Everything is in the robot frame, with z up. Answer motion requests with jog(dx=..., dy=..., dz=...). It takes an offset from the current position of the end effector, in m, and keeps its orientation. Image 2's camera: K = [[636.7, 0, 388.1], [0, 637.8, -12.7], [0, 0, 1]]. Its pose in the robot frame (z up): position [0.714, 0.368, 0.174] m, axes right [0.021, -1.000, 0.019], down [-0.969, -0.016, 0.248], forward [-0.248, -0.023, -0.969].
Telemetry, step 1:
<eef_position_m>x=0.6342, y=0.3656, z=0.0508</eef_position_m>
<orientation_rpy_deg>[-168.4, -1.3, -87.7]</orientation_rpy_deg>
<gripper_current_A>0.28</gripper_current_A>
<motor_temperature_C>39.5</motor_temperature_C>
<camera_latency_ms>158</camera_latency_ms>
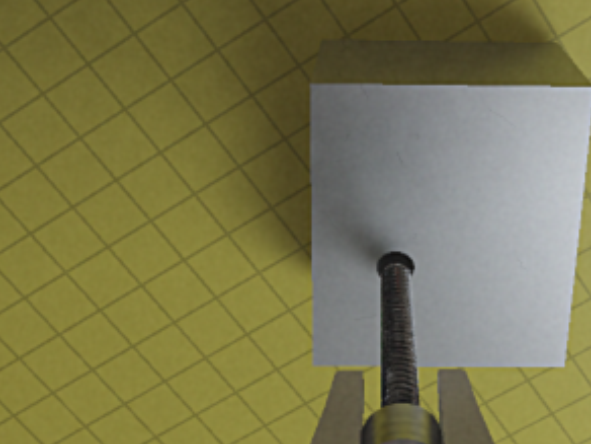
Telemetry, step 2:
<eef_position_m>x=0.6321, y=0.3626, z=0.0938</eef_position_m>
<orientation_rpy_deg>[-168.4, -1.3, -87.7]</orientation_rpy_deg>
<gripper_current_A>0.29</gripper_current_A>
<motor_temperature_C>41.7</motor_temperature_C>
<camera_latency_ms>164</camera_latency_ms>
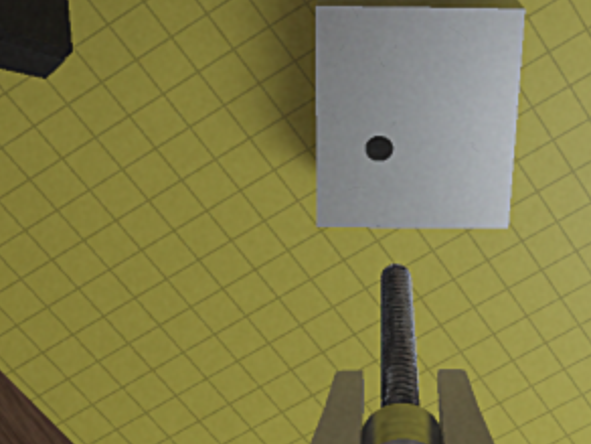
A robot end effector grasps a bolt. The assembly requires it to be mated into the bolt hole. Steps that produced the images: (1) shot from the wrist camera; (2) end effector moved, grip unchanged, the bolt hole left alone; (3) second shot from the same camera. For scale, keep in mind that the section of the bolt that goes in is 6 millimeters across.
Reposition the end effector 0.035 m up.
jog(dx=0.0000, dy=0.0000, dz=0.0350)
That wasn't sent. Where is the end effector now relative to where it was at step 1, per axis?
x=-0.0021, y=-0.0030, z=0.0430
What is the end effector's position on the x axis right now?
0.6321
